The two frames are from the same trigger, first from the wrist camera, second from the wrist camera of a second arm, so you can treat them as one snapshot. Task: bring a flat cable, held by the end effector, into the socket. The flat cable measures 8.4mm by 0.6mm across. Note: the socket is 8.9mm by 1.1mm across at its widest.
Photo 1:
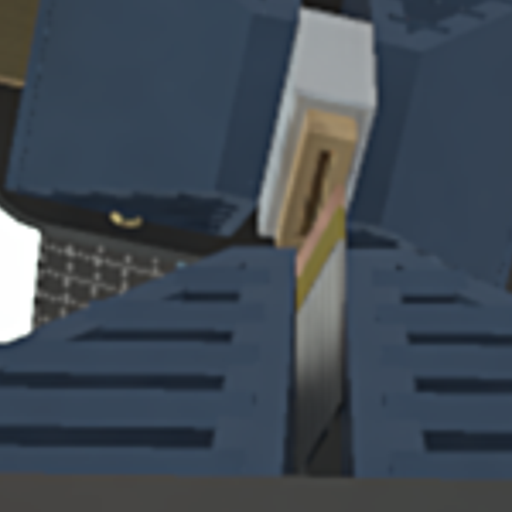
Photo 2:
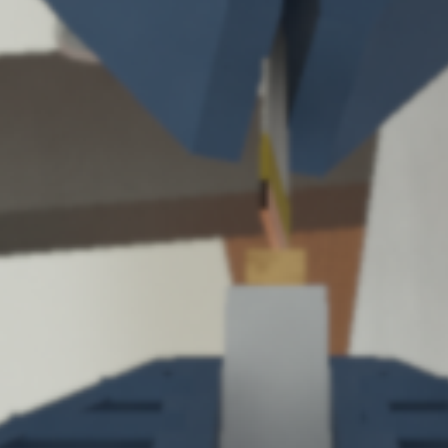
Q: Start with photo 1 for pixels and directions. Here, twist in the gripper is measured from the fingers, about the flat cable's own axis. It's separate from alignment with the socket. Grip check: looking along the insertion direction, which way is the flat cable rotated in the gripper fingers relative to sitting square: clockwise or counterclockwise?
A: Clockwise

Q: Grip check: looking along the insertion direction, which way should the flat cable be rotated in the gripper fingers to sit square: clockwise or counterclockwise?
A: Counterclockwise

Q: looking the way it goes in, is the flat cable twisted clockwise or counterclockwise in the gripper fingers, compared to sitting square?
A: clockwise

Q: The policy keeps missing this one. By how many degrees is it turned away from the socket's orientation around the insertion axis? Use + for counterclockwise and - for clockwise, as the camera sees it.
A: -13°

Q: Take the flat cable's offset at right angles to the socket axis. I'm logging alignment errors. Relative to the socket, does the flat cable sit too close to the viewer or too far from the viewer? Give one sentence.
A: It sits too close to the viewer.

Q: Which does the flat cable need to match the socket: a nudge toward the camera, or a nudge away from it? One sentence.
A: It needs a nudge away from the camera.
